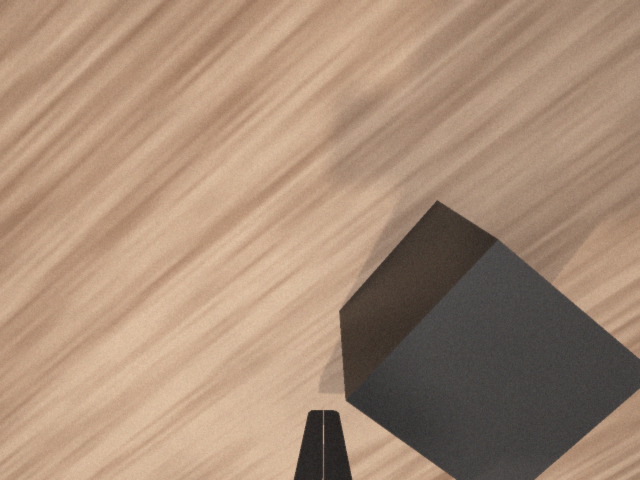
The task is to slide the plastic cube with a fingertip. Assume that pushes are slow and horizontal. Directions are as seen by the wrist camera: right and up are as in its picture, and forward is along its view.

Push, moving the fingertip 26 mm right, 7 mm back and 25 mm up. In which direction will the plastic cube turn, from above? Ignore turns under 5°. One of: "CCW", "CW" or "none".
none

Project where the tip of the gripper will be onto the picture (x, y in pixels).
(413, 337)
